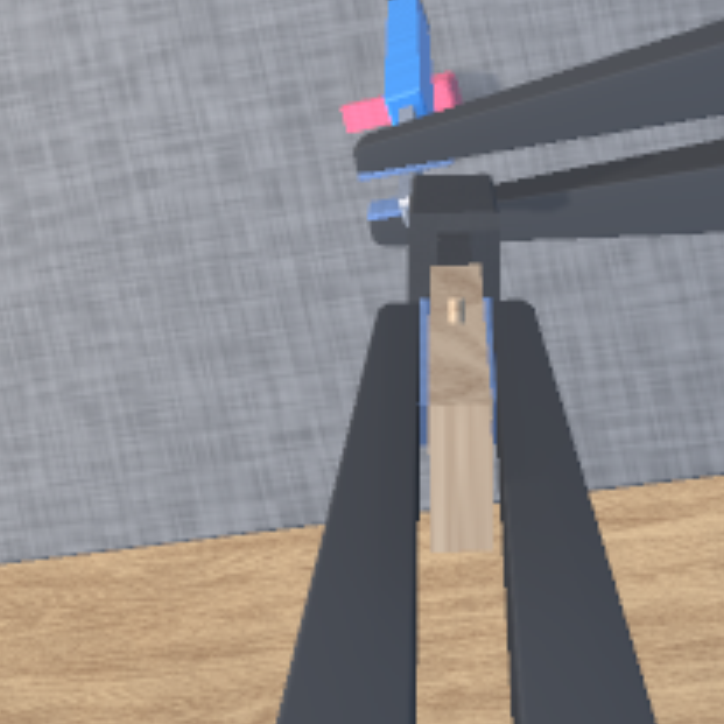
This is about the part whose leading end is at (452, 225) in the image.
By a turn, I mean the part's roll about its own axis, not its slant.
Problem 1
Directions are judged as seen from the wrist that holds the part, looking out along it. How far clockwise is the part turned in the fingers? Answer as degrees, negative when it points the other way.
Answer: 0.0
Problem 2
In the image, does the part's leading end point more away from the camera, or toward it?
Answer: away
